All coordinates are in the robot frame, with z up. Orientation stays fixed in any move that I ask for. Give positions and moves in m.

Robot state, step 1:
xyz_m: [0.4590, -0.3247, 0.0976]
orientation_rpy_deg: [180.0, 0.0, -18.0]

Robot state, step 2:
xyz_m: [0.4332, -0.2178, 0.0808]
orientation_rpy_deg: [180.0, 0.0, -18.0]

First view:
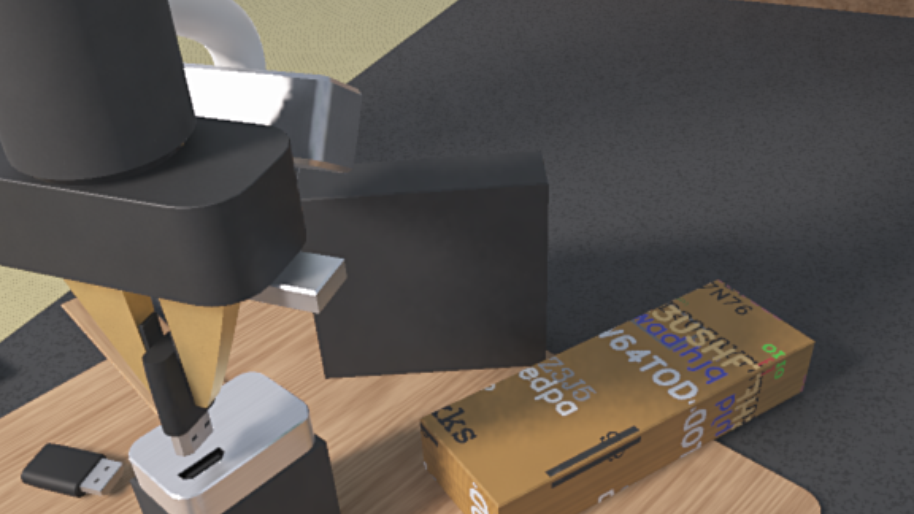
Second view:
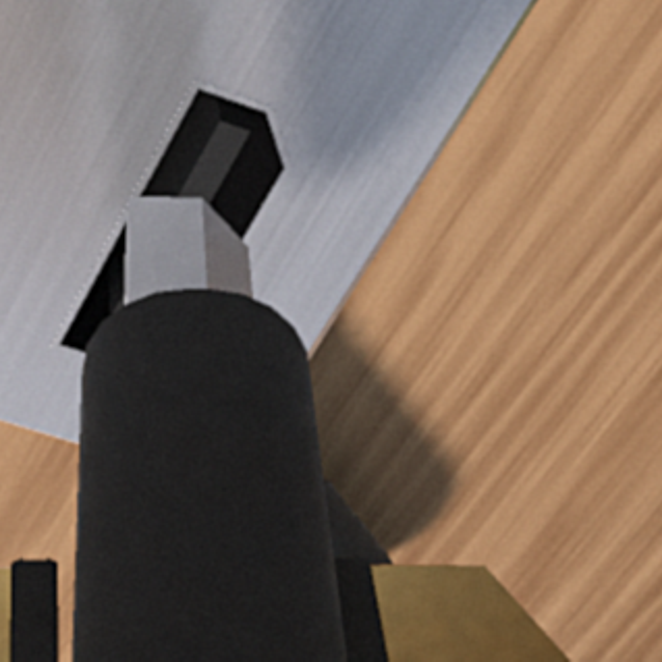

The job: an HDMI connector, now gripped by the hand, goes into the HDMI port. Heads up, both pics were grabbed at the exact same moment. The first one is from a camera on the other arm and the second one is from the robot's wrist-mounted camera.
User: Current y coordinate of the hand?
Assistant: -0.2178
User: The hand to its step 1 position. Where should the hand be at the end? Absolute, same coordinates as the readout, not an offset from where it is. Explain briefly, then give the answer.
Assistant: Now at [0.4332, -0.2178, 0.0808]
Move by [0.0258, -0.1069, 0.0168]
x: 0.4332 + 0.0258 = 0.4590
y: -0.2178 - 0.1069 = -0.3247
z: 0.0808 + 0.0168 = 0.0976
Answer: [0.4590, -0.3247, 0.0976]
